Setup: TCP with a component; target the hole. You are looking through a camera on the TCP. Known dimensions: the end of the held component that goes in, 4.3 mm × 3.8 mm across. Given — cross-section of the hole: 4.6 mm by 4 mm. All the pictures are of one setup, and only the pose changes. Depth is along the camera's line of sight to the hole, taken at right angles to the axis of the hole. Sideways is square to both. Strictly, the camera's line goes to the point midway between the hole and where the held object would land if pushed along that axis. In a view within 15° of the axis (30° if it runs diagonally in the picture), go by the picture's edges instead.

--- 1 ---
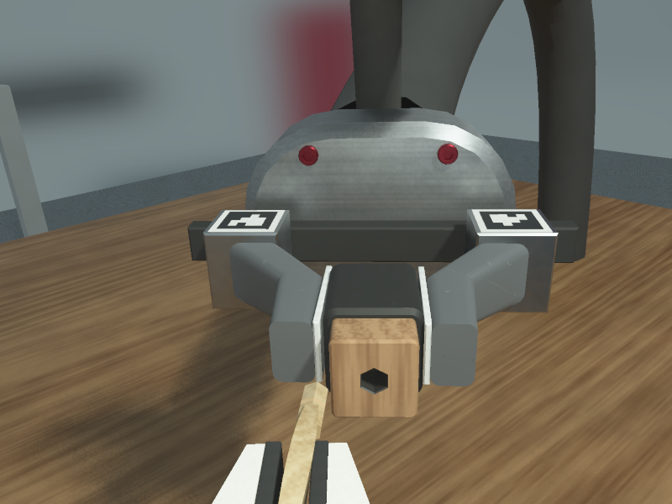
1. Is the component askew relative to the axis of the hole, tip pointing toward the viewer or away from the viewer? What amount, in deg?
0°

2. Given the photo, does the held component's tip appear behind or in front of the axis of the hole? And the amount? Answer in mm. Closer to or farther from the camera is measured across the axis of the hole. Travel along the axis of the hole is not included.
2.7 mm behind

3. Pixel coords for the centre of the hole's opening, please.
(374, 381)

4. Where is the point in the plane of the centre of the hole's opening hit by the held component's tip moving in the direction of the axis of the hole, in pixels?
(316, 391)

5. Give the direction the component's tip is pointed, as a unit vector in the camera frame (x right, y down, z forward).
[0.10, -0.38, 0.92]

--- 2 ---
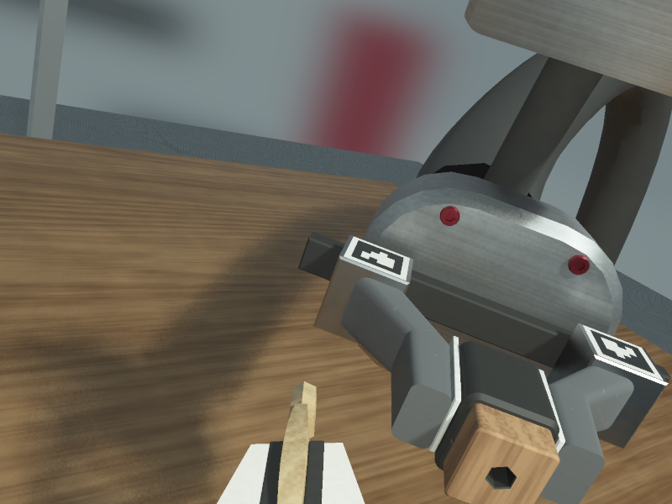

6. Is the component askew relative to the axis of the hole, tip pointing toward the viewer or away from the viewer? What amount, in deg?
3° toward

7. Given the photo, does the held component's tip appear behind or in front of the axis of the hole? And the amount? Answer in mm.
13.1 mm in front

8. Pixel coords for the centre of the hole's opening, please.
(500, 478)

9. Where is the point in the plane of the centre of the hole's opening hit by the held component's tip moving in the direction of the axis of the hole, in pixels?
(305, 390)

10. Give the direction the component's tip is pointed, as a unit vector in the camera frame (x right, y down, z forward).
[0.01, -0.38, 0.92]

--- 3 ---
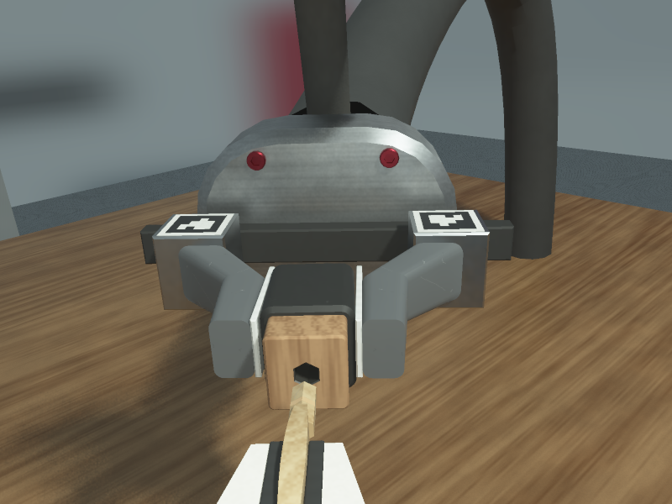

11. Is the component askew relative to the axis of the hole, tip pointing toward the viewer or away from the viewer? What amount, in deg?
0°

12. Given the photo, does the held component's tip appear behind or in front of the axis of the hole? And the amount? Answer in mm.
0.0 mm

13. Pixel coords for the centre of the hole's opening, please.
(306, 374)

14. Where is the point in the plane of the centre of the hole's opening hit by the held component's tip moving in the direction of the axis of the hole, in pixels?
(306, 374)

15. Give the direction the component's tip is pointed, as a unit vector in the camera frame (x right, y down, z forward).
[0.01, -0.38, 0.92]

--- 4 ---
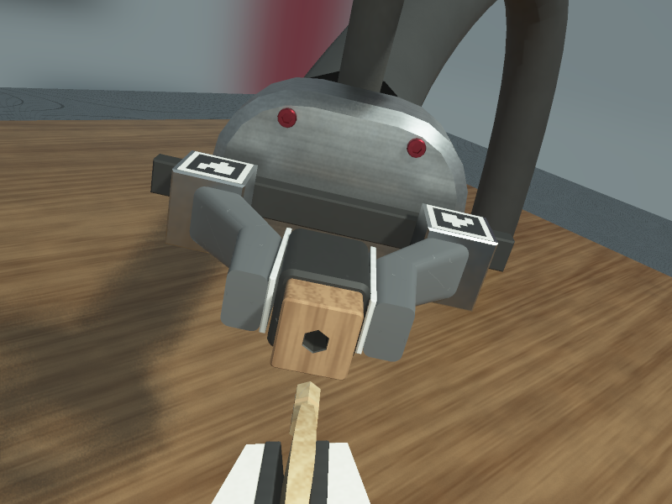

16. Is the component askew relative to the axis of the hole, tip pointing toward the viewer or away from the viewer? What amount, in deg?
3° away

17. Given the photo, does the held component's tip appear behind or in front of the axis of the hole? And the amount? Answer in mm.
3.1 mm behind

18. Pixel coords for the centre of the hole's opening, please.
(315, 341)

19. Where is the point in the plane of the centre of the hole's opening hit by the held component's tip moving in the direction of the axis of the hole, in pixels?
(311, 356)

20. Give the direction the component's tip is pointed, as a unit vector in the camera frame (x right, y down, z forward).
[0.03, -0.39, 0.92]

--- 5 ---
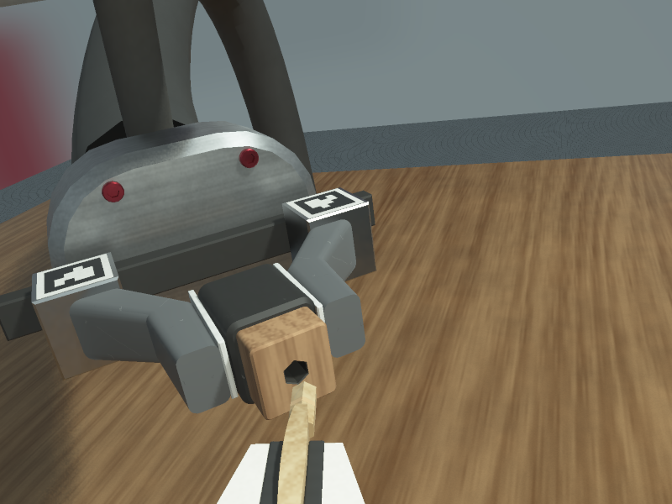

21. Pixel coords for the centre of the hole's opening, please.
(296, 372)

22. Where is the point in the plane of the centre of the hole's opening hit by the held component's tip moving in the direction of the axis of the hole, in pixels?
(290, 374)

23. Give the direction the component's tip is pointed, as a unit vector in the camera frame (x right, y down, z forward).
[0.01, -0.38, 0.92]
